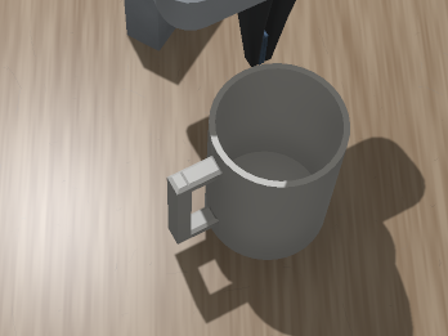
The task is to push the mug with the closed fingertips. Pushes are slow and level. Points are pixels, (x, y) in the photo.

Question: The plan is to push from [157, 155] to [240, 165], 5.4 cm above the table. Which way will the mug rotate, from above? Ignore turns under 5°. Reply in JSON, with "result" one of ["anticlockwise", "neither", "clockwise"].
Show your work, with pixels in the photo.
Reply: In the photo, it goes mostly right.
The center of mass is at [261, 175]. Projected to the push's height, it's at [262, 169].
The push's line passes through the center of mass.
Pushing right, through the center of mass, slides it with almost no turn.
Answer: {"result": "neither"}
